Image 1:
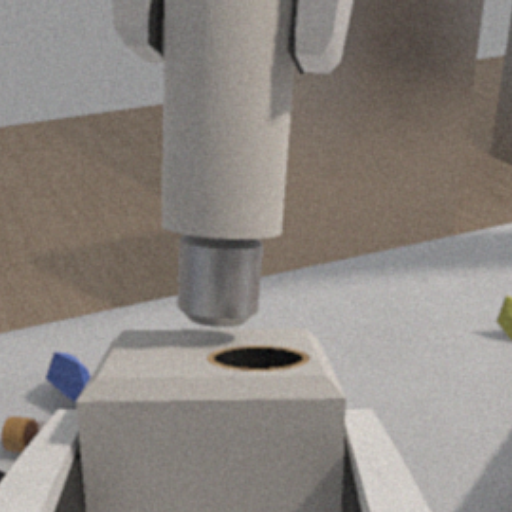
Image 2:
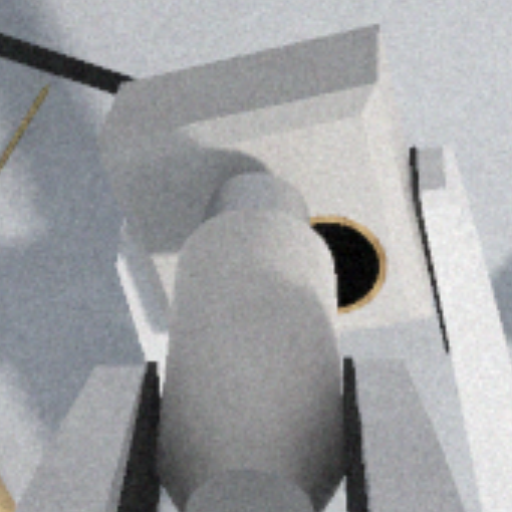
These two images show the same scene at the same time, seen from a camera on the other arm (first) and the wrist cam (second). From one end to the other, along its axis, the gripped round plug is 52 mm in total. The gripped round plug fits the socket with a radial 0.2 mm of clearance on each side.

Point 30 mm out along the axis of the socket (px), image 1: x=258, y=135
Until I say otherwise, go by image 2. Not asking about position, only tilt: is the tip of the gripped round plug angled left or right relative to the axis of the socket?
Left
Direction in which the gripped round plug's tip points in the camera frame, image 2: [-0.01, -0.66, 0.75]
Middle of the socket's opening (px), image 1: x=258, y=357
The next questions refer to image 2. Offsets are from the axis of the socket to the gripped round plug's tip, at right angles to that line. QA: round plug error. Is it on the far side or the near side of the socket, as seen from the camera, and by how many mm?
Near side, 8.7 mm
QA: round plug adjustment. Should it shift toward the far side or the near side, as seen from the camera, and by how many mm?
Far side, 8.7 mm
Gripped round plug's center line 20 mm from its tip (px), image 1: x=223, y=186
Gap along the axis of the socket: 3.2 mm
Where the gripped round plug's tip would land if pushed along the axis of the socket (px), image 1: x=218, y=339
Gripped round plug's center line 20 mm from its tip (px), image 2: x=254, y=307
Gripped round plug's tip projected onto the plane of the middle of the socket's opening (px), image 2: x=259, y=197
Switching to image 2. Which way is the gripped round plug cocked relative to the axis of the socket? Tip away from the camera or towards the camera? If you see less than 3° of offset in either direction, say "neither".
neither
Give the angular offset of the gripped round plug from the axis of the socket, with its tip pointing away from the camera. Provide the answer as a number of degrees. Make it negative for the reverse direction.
-1
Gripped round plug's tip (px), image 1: x=217, y=319
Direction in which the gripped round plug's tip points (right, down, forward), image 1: [-0.06, 0.91, 0.42]
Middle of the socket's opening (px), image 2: x=328, y=266
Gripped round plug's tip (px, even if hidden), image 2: x=257, y=210
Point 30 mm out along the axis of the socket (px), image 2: x=317, y=413
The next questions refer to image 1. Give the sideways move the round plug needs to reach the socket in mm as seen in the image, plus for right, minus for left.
+6.2 mm
